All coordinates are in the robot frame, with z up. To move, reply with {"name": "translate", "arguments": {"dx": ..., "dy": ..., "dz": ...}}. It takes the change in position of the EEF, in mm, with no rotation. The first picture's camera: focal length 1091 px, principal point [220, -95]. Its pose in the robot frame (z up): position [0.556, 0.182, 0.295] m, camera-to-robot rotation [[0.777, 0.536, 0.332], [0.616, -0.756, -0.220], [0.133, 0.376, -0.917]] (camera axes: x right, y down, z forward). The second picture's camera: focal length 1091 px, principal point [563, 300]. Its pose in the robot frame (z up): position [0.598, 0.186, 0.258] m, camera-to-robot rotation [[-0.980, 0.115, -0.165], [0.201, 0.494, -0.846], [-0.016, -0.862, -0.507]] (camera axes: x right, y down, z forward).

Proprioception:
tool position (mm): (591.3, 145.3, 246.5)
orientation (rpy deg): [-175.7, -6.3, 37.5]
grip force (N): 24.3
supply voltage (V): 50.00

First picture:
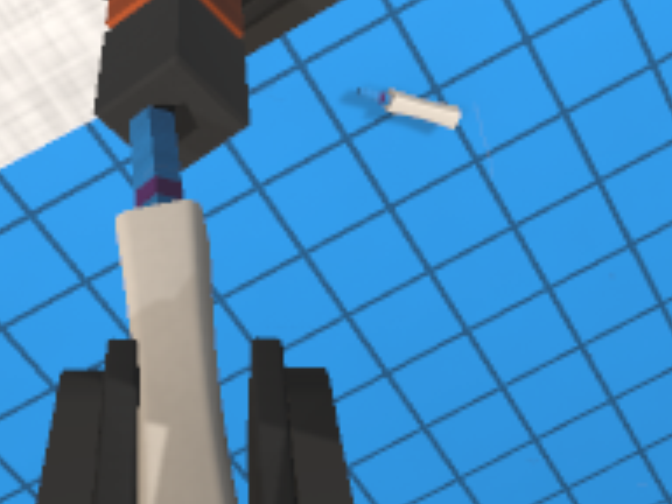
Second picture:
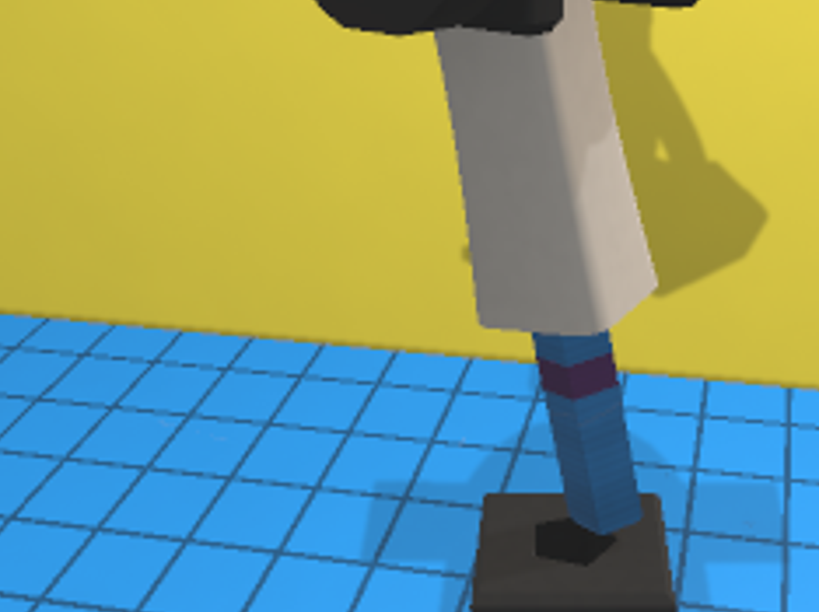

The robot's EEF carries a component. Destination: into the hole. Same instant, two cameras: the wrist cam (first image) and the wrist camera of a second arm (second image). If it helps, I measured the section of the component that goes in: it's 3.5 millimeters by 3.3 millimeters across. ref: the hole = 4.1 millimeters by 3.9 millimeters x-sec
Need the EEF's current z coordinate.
246.5 mm
